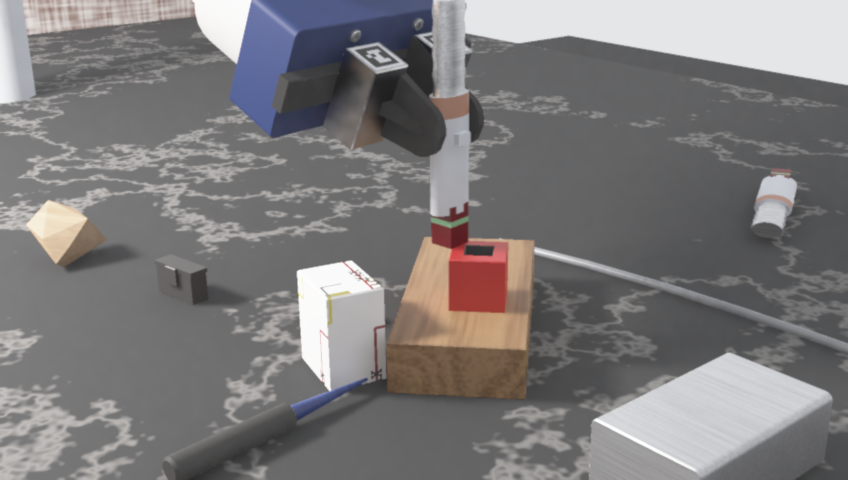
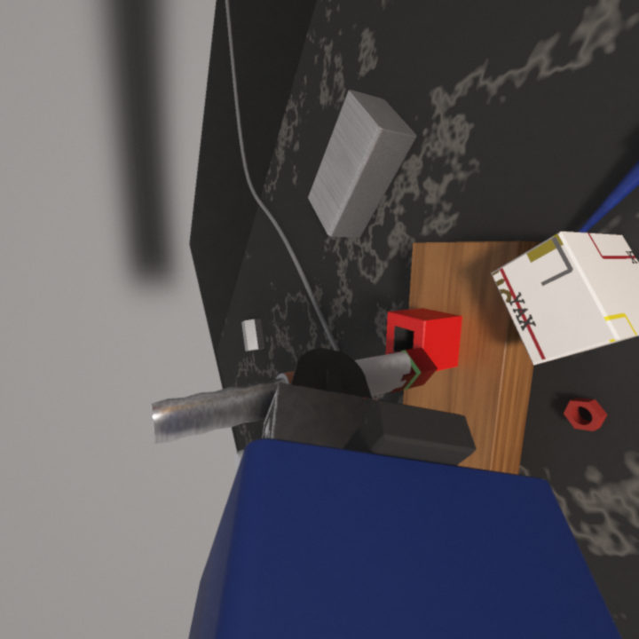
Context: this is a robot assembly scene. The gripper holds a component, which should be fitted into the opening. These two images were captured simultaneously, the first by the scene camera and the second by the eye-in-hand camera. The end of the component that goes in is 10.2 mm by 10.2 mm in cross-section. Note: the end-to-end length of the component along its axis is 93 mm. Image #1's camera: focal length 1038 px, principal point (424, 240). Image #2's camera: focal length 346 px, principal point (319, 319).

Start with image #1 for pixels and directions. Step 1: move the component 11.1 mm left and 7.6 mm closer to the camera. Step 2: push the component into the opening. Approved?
Not yet. That move goes the wrong way. Turn the component 35 deg counterclockwise, as seen from its tail end. Move the component 11.1 mm right and 7.6 mm closer to the camera. Then guide it straight in.
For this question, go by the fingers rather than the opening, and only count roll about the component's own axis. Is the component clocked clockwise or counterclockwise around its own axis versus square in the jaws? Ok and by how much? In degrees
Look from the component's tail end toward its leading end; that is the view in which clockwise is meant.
0 deg
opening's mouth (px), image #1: (479, 250)
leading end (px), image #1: (449, 242)
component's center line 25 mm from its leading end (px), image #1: (449, 181)
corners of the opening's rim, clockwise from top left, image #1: (466, 245), (494, 245), (492, 256), (463, 255)
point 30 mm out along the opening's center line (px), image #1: (479, 174)
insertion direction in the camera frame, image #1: [0.01, 0.94, 0.35]
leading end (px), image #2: (423, 365)
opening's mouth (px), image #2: (403, 341)
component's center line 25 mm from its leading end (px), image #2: (370, 377)
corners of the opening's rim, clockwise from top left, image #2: (394, 326), (413, 331), (412, 358), (393, 351)
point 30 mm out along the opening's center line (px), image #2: (340, 351)
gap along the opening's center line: 0.2 mm
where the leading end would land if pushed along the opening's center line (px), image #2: (424, 365)
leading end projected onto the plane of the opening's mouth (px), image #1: (449, 243)
